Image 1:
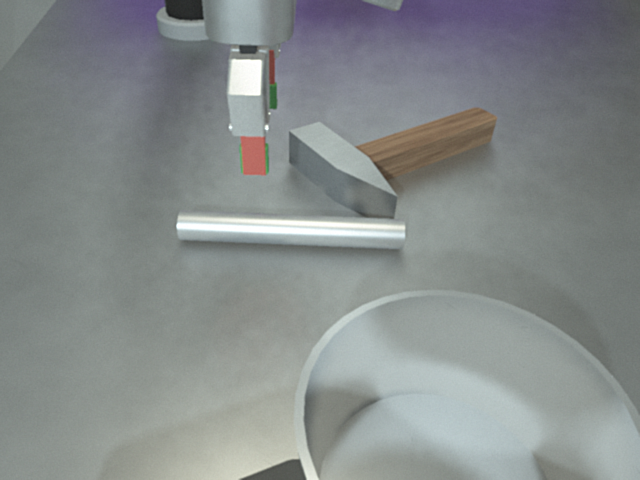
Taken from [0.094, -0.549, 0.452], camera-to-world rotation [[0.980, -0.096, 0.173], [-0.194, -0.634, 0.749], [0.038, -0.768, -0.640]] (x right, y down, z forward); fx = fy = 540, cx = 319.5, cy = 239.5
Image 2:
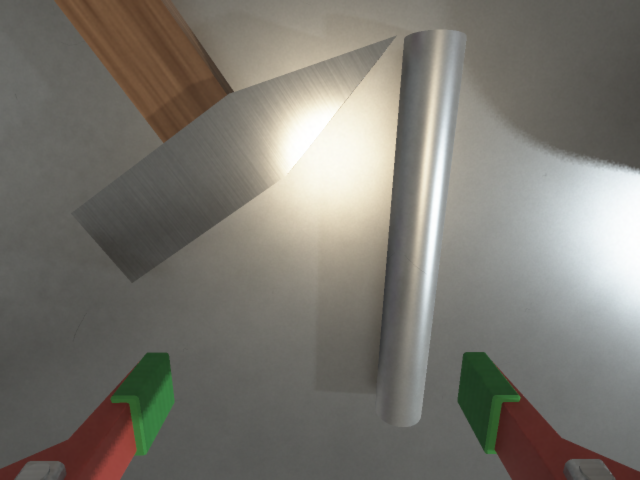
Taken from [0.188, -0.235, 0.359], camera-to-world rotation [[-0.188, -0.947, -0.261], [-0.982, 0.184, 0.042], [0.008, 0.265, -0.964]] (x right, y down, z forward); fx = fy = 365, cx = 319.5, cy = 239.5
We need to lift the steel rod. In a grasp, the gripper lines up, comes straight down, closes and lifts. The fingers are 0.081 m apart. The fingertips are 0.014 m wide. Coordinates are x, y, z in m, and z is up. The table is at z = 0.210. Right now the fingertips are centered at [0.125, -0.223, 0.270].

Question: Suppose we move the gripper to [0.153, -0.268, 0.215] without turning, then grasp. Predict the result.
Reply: It's held firmly, and lifts cleanly.
